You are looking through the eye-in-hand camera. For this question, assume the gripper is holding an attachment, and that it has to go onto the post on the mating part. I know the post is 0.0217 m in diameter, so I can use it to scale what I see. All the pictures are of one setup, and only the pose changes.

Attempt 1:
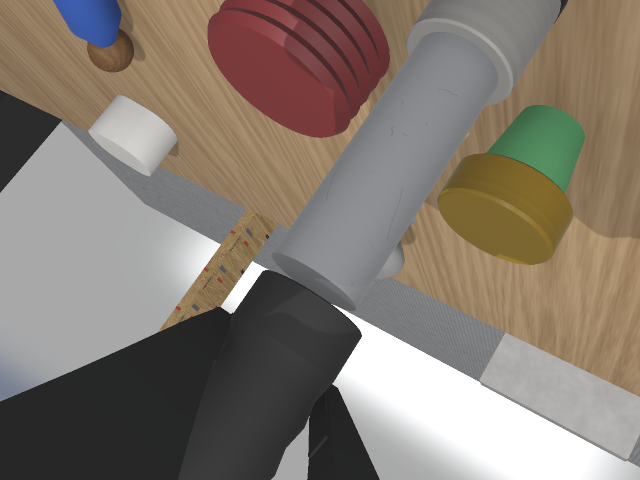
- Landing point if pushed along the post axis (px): [319, 292]

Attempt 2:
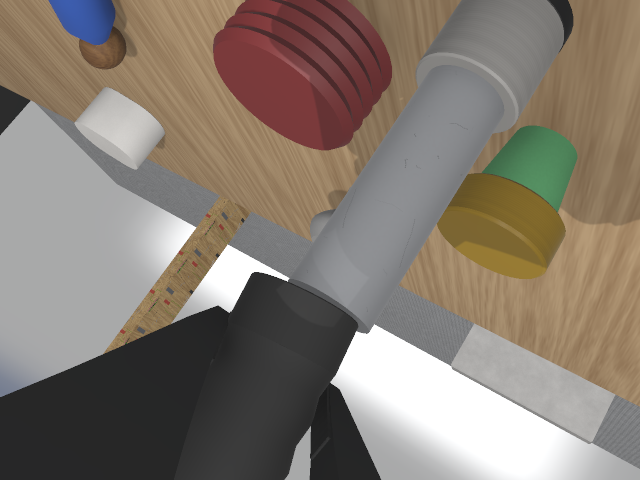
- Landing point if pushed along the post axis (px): [309, 293]

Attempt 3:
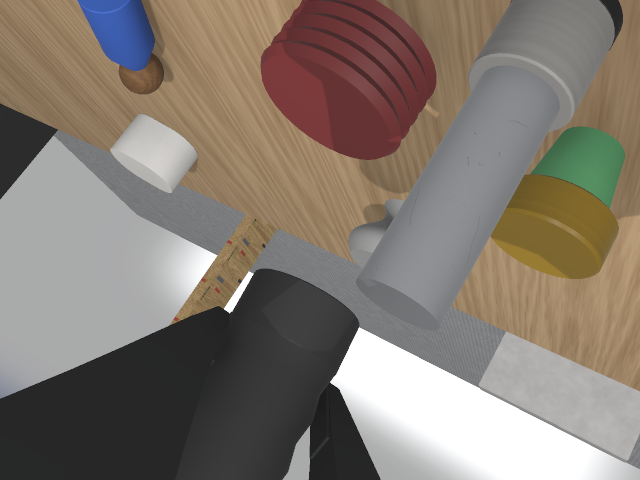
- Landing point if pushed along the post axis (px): [330, 262]

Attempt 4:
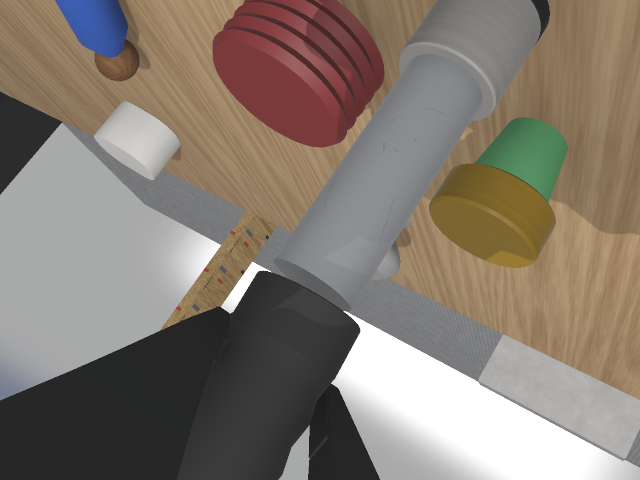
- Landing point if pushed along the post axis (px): [320, 284]

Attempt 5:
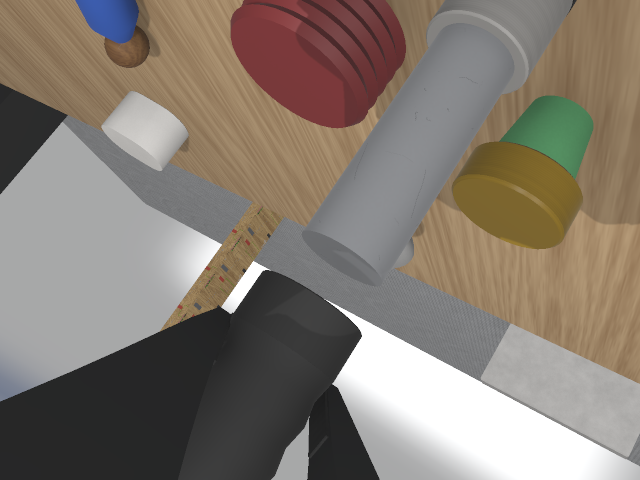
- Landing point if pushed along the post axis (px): [341, 259]

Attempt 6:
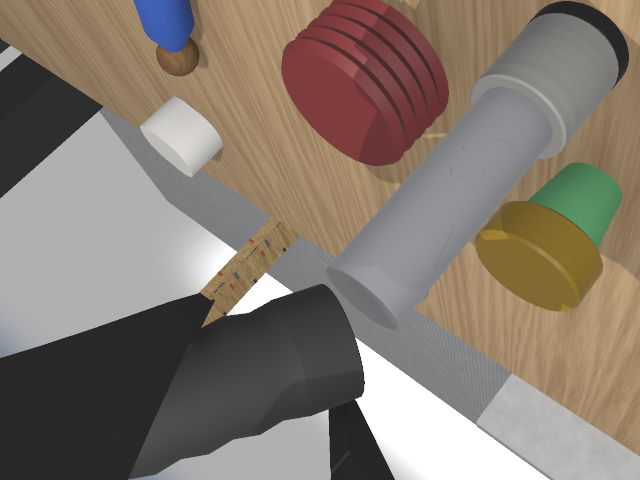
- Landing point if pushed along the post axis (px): [372, 301]

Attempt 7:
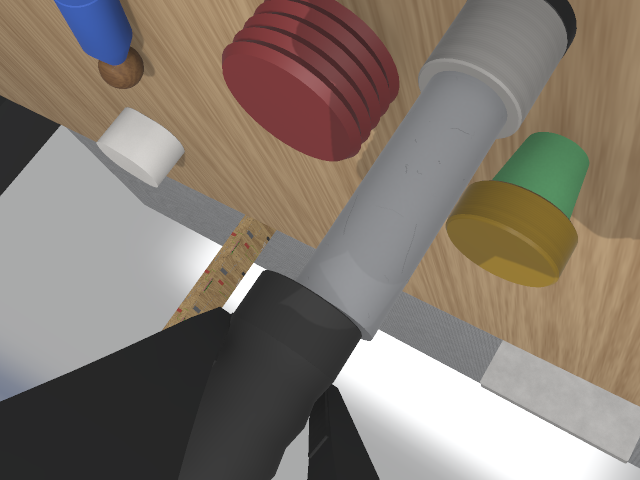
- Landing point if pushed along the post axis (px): [313, 301]

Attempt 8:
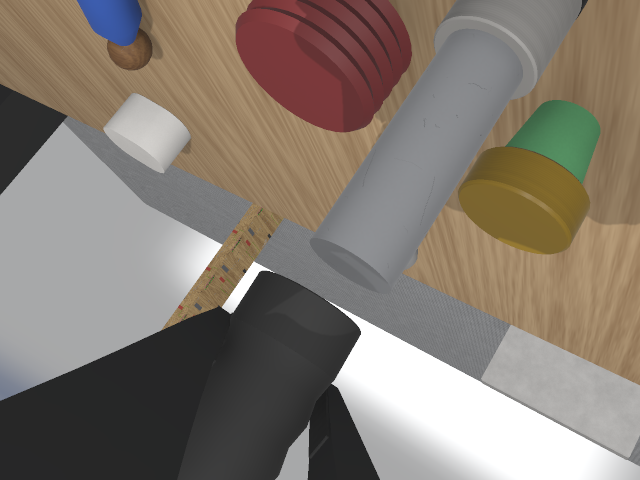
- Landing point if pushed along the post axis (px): [338, 260]
